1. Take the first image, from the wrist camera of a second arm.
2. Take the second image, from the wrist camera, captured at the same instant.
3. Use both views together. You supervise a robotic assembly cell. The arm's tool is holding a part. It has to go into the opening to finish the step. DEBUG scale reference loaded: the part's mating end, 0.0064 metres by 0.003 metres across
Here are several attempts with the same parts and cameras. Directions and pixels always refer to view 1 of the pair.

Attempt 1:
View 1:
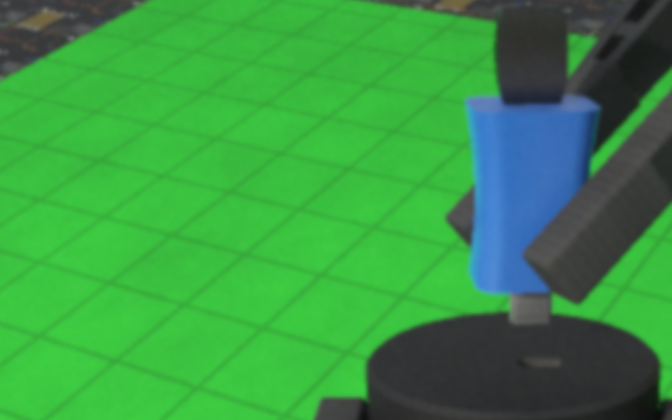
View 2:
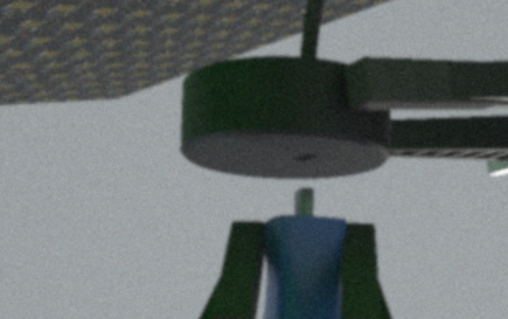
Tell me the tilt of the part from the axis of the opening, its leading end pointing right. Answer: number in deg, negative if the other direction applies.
0
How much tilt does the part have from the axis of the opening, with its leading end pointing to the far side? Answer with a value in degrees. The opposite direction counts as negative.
0
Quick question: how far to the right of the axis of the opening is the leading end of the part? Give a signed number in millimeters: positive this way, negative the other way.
-1.3
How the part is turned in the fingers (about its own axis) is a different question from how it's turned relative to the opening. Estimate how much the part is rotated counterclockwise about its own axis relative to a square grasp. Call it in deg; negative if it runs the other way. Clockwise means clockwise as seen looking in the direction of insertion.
-20
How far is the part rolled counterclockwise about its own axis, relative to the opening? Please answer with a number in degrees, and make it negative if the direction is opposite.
11

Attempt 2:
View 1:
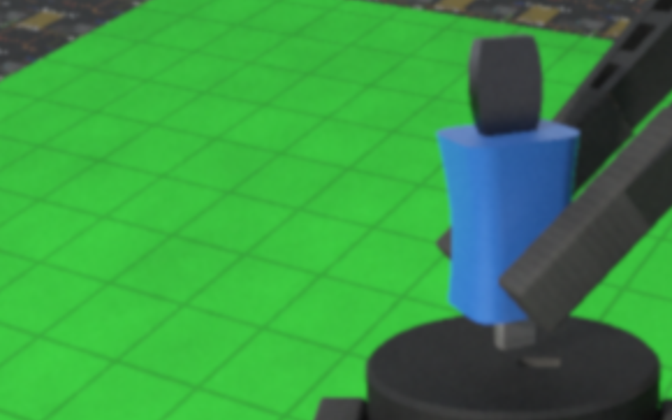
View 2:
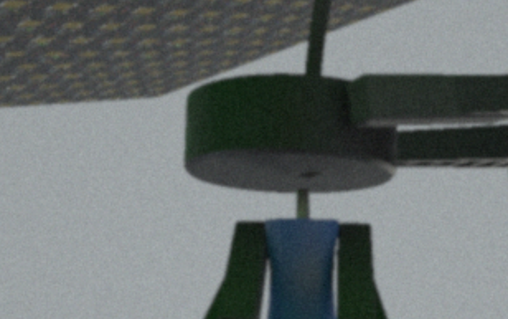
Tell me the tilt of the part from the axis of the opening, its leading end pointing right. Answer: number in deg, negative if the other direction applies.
2
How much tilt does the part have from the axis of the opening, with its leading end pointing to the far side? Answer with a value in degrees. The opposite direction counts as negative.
2
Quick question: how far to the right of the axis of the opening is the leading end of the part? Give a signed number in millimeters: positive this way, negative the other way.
-3.7
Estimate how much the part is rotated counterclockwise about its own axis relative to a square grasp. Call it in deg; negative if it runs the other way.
0
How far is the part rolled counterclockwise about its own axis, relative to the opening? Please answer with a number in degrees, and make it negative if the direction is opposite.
28

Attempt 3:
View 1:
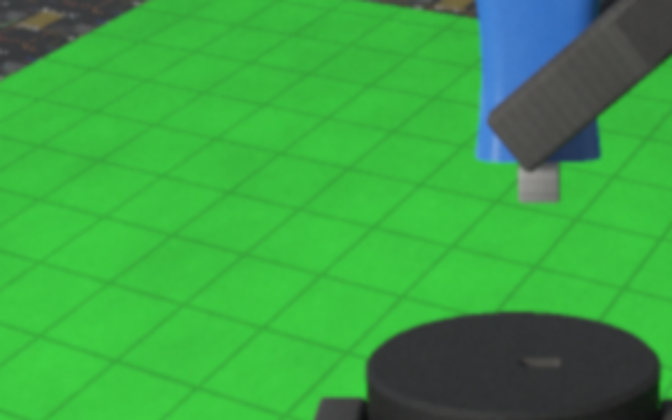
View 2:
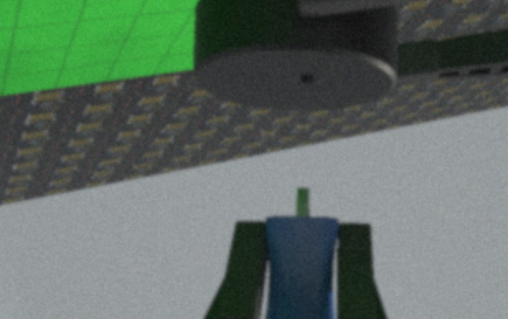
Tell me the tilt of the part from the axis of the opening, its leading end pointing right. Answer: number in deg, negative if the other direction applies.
0
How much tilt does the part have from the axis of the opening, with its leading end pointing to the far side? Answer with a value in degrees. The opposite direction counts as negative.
0
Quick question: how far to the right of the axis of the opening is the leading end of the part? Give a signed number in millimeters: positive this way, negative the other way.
0.0
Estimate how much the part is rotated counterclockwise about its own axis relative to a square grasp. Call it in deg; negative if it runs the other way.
0
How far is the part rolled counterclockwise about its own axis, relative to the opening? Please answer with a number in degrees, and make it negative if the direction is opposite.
0
